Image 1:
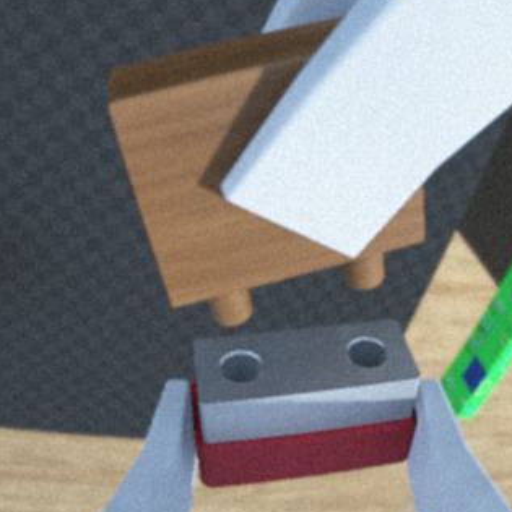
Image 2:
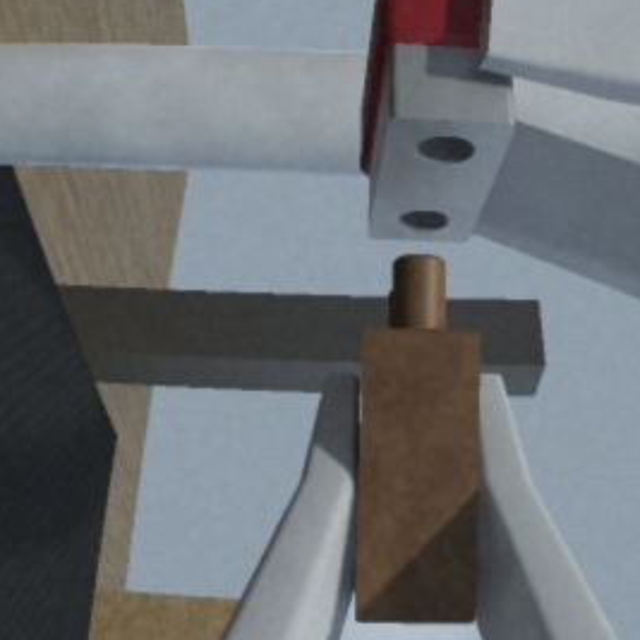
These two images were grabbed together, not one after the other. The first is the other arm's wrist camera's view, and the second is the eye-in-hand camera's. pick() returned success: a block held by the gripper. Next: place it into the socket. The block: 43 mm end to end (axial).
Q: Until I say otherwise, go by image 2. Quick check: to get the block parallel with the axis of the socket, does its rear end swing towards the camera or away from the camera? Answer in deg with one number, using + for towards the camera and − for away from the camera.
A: 10

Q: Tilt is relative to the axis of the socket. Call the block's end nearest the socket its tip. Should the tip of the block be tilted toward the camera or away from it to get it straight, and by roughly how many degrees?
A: Away from the camera, 10°

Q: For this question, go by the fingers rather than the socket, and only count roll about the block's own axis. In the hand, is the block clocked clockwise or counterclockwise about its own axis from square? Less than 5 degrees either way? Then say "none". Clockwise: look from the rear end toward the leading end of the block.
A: none

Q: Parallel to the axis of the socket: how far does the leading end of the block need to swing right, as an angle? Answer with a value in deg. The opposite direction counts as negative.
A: -1

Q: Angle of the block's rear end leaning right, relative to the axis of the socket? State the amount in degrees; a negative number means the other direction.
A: -1

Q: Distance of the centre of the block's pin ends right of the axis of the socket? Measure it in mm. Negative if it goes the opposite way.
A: -3

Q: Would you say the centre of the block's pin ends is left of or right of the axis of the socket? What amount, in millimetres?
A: Left, 3 mm

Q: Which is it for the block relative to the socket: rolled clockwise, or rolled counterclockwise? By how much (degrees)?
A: Counterclockwise, 4 degrees

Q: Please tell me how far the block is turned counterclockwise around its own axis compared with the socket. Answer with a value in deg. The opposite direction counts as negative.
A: 4

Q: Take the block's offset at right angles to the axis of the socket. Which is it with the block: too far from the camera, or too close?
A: Too far from the camera, 1 mm.

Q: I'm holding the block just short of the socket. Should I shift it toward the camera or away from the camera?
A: I should shift it toward the camera.
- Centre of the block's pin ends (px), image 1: (299, 296)
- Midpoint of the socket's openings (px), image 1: (305, 359)
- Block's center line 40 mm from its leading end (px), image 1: (259, 69)
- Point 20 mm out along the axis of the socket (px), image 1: (310, 269)
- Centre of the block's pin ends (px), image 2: (414, 275)
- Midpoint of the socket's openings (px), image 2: (433, 188)
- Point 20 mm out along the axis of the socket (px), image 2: (434, 327)
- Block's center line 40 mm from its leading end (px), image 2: (407, 577)
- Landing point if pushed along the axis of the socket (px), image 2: (414, 190)
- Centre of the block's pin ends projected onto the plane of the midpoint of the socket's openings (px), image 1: (297, 350)

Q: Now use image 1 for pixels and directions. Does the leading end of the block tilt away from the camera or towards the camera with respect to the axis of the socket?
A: Away

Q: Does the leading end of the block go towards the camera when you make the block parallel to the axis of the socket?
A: Yes
